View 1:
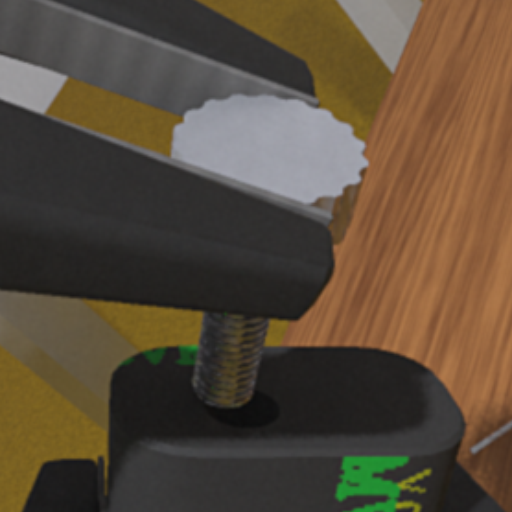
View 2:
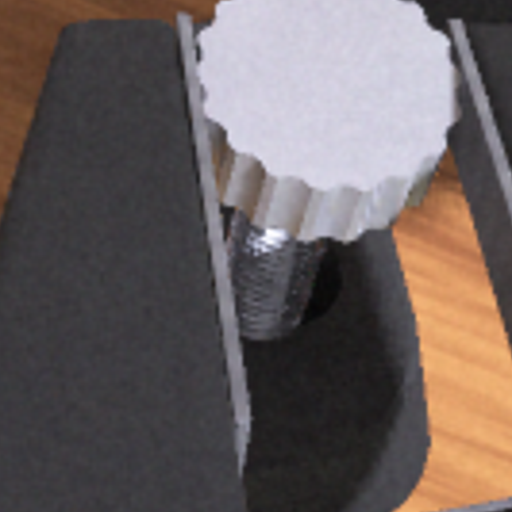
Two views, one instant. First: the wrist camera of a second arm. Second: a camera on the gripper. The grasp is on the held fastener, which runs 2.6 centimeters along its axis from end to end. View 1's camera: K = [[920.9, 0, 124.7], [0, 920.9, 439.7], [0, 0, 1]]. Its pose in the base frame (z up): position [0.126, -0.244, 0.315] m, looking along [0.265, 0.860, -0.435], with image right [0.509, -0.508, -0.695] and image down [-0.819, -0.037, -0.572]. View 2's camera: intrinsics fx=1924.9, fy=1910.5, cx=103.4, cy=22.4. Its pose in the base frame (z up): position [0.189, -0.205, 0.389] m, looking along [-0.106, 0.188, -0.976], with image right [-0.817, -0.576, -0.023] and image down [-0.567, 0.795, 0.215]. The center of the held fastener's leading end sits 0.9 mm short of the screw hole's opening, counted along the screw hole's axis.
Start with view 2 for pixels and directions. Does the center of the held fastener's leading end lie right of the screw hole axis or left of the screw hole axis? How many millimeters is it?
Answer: left, 2 mm

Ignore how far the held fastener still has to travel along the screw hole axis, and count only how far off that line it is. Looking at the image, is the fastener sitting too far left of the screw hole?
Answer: Yes

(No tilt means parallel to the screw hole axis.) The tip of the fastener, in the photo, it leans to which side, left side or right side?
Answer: left

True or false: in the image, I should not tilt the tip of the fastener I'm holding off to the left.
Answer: True

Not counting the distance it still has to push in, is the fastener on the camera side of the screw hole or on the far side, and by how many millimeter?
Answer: On the camera side, 2 mm.

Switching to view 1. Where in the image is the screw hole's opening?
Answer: (242, 407)

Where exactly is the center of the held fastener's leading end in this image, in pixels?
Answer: (222, 387)

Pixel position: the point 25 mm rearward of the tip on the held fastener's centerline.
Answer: (268, 155)

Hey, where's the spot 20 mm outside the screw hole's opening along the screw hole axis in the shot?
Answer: (268, 199)

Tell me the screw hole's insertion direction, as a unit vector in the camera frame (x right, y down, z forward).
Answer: [-0.03, 0.82, 0.57]

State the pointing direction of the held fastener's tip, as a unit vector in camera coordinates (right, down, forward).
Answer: [-0.05, 0.64, 0.77]

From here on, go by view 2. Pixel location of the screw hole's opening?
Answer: (287, 276)

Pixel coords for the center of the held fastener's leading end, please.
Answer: (258, 300)

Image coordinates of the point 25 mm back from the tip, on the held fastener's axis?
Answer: (326, 83)

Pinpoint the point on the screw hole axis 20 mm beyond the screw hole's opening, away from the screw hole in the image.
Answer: (250, 125)

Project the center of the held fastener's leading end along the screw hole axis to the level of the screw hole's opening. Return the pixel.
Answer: (259, 306)

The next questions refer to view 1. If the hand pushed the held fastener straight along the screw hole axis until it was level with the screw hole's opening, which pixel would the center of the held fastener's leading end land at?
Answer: (221, 394)
